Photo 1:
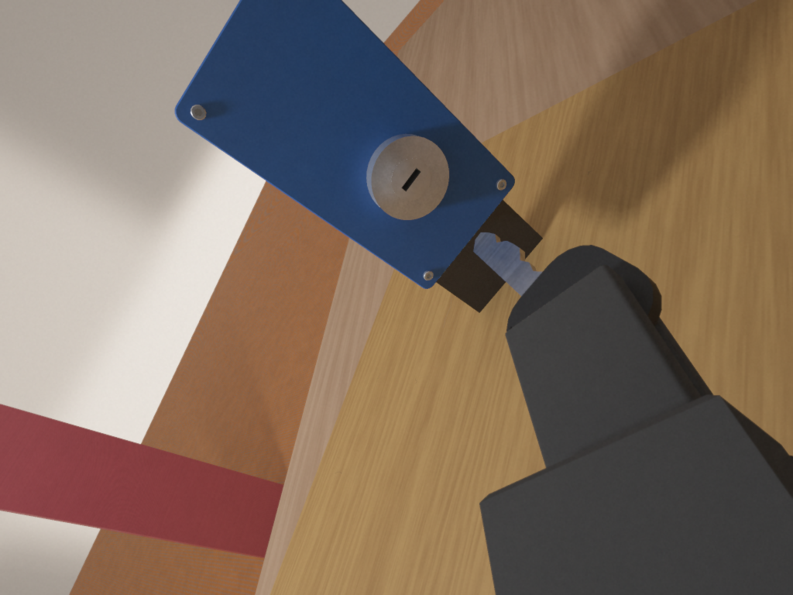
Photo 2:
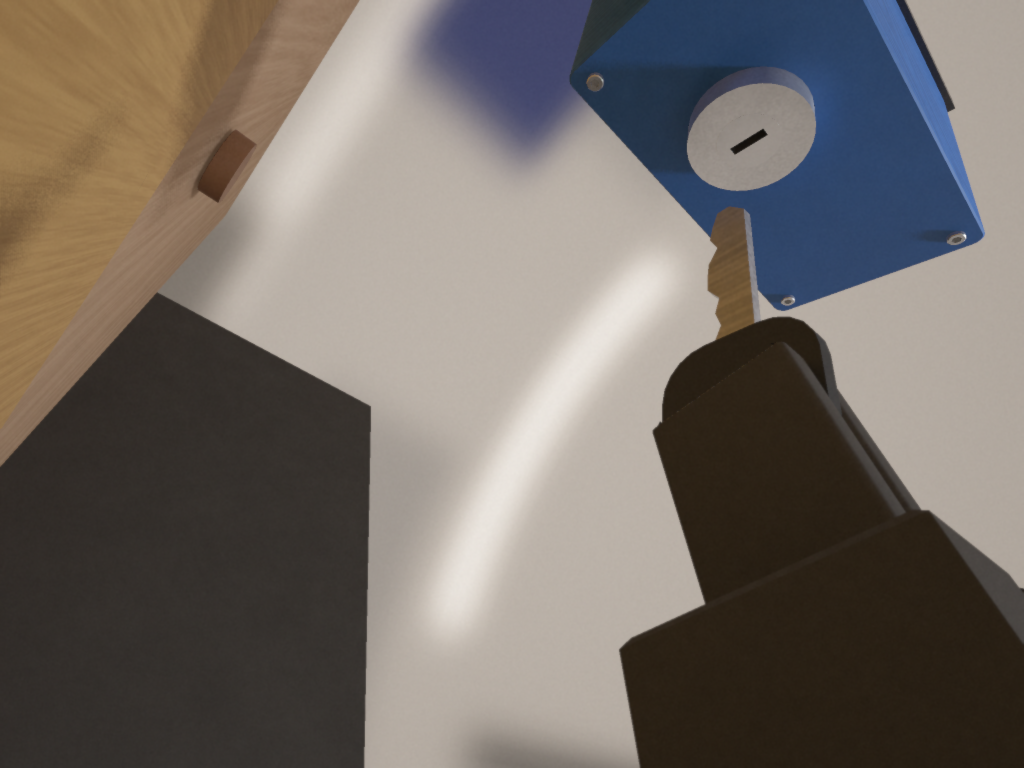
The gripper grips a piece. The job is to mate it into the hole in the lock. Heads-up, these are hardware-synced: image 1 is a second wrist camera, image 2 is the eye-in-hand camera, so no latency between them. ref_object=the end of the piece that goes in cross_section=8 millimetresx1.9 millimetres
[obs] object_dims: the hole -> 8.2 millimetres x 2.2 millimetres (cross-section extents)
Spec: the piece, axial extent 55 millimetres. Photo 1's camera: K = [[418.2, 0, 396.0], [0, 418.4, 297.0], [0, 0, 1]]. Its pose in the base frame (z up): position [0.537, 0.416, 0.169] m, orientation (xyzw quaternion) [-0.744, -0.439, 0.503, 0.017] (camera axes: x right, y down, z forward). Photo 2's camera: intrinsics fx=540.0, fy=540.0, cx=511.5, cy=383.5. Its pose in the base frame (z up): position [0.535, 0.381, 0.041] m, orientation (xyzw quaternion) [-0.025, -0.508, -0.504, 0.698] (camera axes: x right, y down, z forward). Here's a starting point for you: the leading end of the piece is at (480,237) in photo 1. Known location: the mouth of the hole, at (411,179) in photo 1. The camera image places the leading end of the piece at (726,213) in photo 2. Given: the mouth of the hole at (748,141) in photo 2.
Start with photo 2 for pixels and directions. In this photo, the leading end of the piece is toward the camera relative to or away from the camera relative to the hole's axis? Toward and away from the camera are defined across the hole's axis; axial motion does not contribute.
Toward
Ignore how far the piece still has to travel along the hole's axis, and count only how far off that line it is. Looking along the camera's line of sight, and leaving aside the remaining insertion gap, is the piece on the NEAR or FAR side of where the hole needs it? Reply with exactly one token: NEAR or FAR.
NEAR
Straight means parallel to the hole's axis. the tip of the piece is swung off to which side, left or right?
left
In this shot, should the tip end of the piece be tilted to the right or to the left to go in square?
It should be tilted to the right.
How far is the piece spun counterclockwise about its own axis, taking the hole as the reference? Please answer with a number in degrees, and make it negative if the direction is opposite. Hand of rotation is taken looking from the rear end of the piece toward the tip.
3
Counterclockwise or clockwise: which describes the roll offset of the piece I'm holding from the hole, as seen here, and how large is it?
Counterclockwise, 3°.
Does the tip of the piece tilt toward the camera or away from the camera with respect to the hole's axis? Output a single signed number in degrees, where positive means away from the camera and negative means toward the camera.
0
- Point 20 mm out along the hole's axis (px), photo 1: (433,193)
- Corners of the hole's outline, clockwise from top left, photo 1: (416,167), (420,171), (405,191), (401,187)
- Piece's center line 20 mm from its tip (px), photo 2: (731,292)
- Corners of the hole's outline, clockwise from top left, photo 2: (729,148), (763,128), (768,134), (734,154)
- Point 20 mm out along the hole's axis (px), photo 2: (748,198)
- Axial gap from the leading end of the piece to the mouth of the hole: 36.8 mm
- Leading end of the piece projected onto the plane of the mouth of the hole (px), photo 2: (729,100)
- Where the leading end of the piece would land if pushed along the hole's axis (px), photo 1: (431,204)
